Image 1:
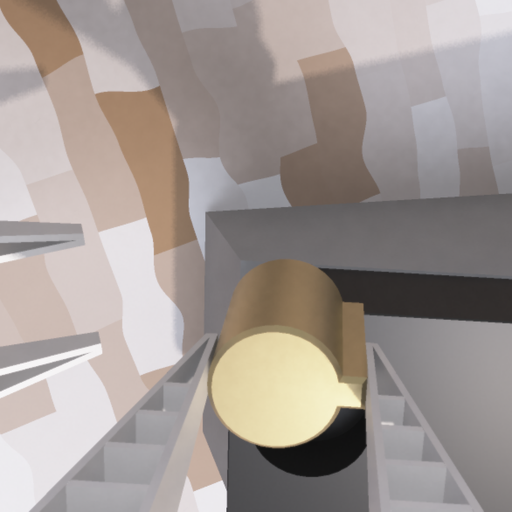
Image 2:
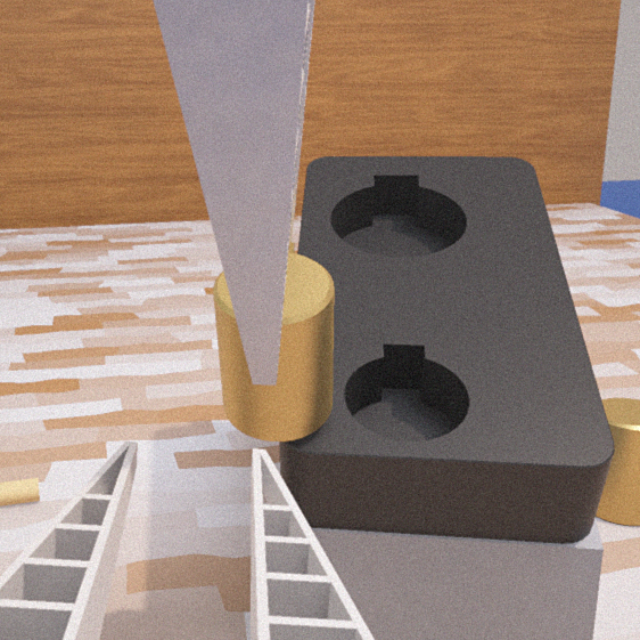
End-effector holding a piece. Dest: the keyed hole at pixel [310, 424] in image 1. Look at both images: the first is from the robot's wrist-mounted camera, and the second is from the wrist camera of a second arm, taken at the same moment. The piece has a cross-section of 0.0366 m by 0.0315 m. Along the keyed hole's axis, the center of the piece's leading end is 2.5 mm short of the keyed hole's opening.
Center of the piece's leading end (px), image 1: (287, 310)
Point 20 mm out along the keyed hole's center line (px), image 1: (307, 464)
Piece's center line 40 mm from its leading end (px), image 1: (276, 382)
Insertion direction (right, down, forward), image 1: [0.03, -0.29, 0.96]
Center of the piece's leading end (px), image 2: (277, 404)
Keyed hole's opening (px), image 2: (406, 396)
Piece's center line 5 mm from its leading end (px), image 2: (277, 391)
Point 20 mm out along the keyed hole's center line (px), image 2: (410, 344)
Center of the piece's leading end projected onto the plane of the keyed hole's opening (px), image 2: (277, 410)
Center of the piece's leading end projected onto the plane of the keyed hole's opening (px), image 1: (287, 306)
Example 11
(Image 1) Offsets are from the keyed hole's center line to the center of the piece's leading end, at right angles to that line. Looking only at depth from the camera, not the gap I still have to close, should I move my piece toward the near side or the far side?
Toward the far side.
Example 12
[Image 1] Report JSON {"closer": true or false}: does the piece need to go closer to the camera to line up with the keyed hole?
{"closer": false}
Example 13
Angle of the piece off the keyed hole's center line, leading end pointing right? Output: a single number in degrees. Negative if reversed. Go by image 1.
0
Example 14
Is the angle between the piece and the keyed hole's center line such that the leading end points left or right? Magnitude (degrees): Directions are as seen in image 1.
0°
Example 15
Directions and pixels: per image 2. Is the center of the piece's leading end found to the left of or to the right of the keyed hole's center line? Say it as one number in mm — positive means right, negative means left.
-36.9
